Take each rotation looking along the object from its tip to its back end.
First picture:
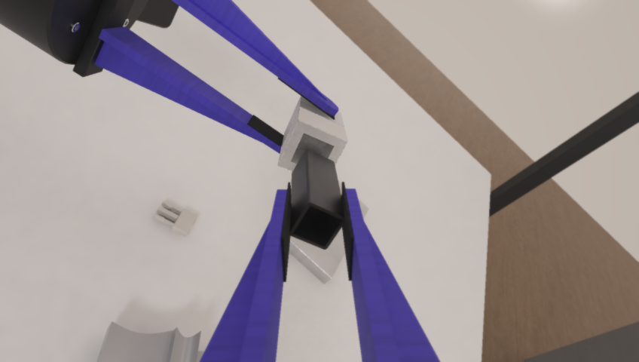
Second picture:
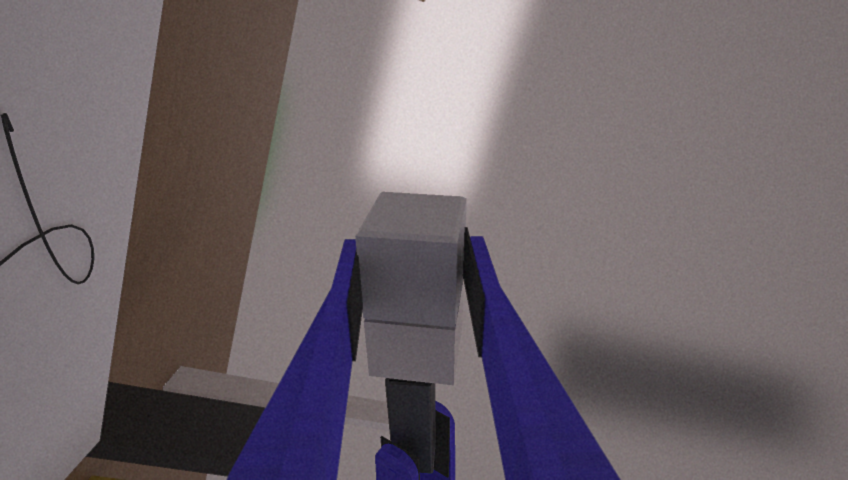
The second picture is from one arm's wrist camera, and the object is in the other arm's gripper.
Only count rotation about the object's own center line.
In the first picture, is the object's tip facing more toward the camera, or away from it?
away

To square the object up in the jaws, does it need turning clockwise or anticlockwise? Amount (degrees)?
clockwise, 28.9°

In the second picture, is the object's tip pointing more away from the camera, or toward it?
toward
